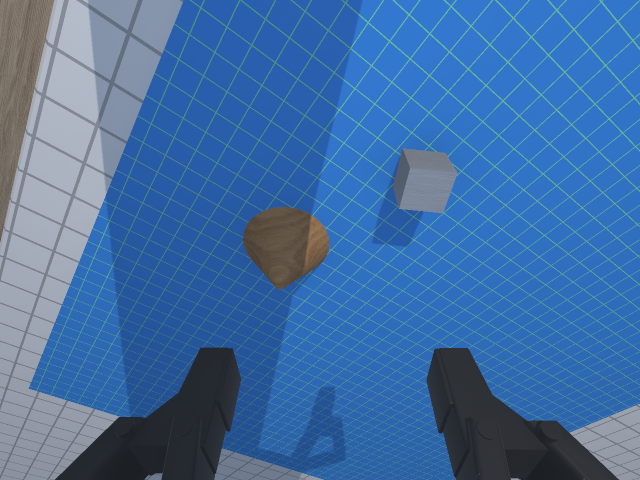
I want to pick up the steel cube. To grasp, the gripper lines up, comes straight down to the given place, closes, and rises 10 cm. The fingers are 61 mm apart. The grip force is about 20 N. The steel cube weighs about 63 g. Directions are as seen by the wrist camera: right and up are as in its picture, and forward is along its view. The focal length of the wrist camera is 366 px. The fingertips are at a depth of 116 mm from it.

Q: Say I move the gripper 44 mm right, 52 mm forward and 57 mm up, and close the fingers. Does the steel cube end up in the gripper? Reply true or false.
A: true

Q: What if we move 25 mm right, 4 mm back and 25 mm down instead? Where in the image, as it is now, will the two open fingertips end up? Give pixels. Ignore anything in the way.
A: (316, 450) and (517, 452)

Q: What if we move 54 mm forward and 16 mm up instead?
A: (264, 290) and (395, 290)

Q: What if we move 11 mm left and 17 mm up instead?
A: (202, 312) and (394, 311)

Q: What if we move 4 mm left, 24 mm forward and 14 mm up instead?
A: (241, 306) and (400, 306)

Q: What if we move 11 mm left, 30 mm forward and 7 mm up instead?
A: (226, 322) and (378, 322)

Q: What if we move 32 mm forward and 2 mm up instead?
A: (254, 332) and (406, 332)

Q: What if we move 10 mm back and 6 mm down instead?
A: (229, 397) and (440, 398)

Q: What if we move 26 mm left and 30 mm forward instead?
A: (189, 338) and (341, 339)
